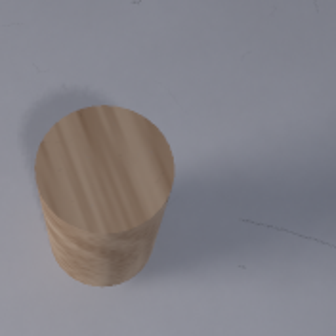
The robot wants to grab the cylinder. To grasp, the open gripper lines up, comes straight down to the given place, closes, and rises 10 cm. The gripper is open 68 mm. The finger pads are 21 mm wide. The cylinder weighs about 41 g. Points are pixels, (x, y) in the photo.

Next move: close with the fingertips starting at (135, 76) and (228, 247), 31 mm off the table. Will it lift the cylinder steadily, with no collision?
No.
